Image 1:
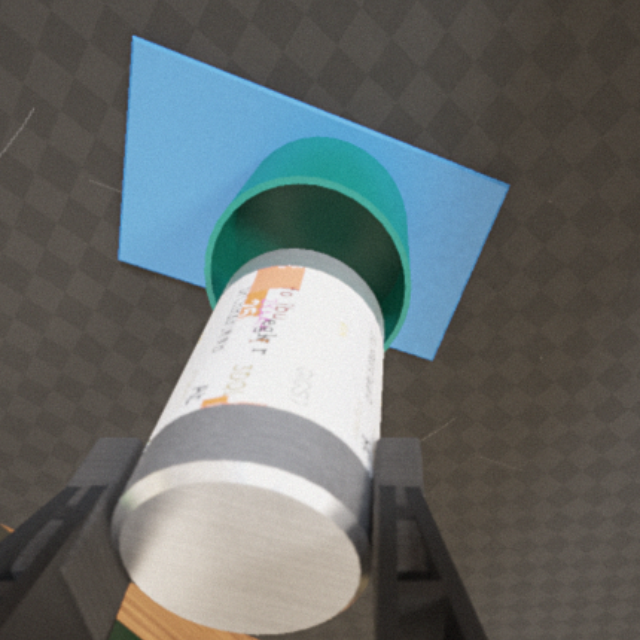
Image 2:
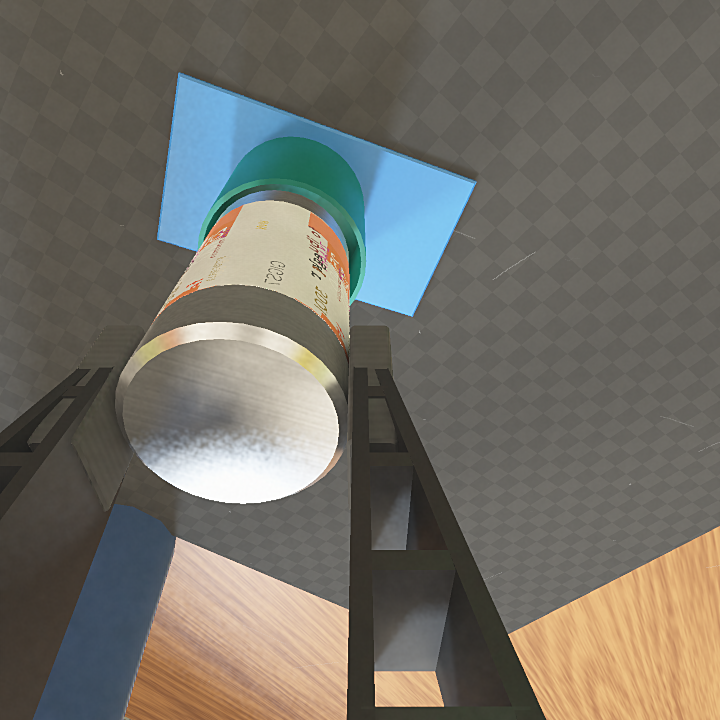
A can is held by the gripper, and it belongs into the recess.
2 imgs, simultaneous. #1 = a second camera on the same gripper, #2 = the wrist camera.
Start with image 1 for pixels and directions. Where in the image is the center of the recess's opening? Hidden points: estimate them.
(308,288)

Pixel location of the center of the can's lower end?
(303,326)

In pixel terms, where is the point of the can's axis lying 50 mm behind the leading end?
(272,448)

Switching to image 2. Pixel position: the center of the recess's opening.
(282,262)

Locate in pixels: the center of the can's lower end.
(280,257)

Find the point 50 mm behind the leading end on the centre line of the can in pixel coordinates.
(256,342)

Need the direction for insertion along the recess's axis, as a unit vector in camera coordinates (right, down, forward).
[-0.01, -0.59, 0.81]

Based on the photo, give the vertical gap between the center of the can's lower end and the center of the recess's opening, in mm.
9.6 mm

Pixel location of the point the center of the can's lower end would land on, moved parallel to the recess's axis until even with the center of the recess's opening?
(283,244)

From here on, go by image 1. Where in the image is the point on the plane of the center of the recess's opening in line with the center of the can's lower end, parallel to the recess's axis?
(307,310)

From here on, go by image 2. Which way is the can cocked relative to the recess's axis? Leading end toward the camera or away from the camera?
Away

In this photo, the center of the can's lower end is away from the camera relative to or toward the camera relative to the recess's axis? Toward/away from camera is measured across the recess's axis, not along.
Toward
